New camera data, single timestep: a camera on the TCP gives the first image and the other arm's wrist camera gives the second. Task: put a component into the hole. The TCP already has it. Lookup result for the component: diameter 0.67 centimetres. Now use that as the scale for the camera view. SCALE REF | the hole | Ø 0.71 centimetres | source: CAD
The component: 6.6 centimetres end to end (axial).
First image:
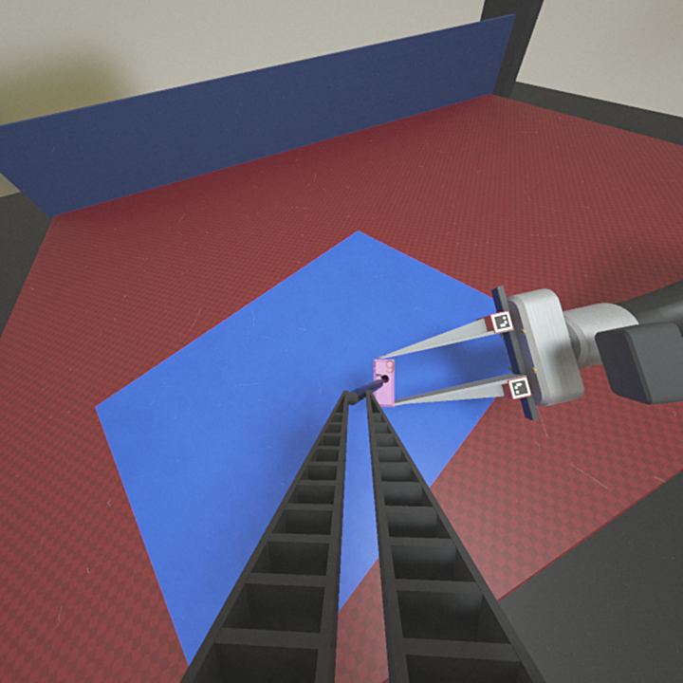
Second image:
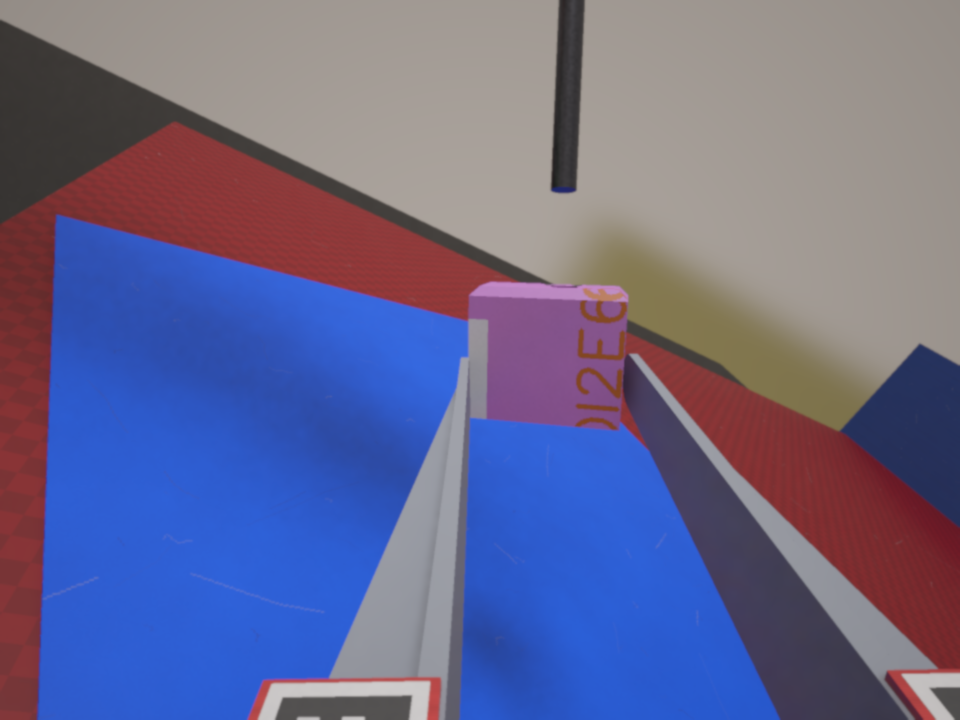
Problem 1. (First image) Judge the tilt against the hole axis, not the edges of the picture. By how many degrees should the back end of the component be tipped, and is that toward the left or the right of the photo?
10°, toward the right.

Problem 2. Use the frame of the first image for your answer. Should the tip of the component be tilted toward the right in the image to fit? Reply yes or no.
no

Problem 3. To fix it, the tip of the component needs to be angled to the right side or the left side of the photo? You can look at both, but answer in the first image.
It needs to be angled to the left side.

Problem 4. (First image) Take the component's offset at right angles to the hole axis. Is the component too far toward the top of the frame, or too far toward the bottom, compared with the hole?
Too far toward the bottom

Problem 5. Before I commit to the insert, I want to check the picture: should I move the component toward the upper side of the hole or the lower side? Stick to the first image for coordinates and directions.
Move it toward the upper side in the picture.

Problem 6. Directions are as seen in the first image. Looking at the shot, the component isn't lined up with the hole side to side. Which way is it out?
Left

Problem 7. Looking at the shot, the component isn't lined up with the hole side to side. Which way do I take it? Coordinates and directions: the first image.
Right
